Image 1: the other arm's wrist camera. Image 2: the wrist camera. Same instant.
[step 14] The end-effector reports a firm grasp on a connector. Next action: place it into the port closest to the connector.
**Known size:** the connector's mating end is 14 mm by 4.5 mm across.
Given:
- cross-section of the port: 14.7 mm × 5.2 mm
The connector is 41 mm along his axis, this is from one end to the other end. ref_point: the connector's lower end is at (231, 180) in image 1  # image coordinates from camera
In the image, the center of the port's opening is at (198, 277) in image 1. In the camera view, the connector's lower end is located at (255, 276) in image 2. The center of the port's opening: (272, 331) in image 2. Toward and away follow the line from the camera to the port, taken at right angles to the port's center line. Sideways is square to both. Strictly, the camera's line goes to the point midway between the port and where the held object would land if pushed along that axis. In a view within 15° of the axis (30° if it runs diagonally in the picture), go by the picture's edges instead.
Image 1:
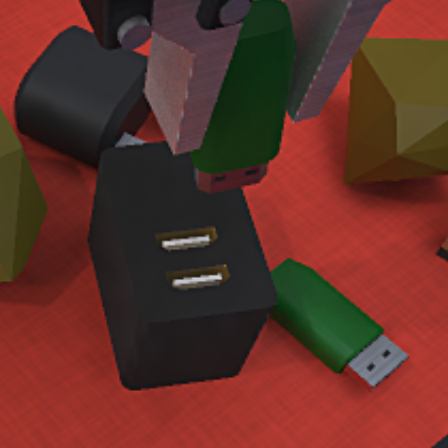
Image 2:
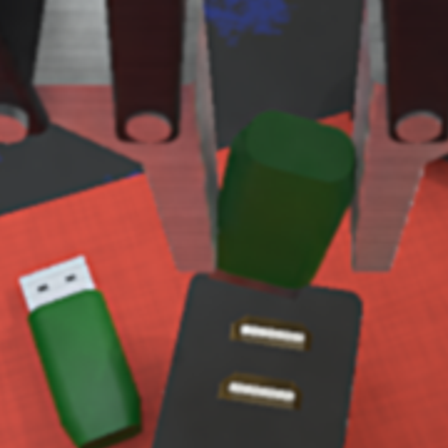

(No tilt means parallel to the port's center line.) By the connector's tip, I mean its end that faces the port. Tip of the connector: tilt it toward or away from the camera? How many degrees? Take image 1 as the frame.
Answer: Toward, 5°
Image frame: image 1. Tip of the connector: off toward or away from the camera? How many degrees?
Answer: Away, 5°
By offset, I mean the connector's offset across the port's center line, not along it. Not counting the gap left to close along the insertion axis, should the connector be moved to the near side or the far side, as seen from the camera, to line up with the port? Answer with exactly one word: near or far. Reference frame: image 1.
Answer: near
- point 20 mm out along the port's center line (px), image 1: (218, 223)
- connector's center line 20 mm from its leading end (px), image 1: (238, 110)
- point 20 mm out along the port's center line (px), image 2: (269, 284)
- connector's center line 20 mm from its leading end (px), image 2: (275, 219)
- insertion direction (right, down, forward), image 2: [0.01, 0.45, 0.89]
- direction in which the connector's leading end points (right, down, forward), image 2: [-0.16, 0.41, 0.90]
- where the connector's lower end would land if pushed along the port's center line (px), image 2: (260, 347)
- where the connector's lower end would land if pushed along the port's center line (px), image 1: (201, 265)
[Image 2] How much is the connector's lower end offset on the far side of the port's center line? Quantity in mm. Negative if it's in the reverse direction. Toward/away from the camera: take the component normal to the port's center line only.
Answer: -2.9
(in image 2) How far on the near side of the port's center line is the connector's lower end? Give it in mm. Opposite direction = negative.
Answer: 2.9
